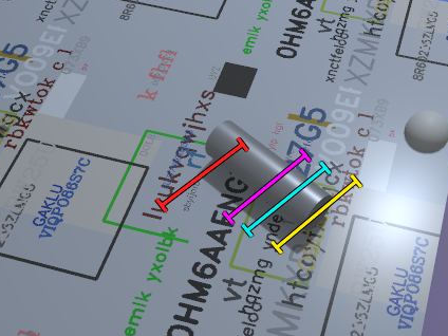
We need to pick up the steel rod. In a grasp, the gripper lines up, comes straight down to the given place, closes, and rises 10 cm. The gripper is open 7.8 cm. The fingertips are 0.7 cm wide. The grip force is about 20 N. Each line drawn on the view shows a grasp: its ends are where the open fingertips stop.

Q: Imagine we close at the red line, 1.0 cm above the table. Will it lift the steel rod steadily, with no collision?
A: No
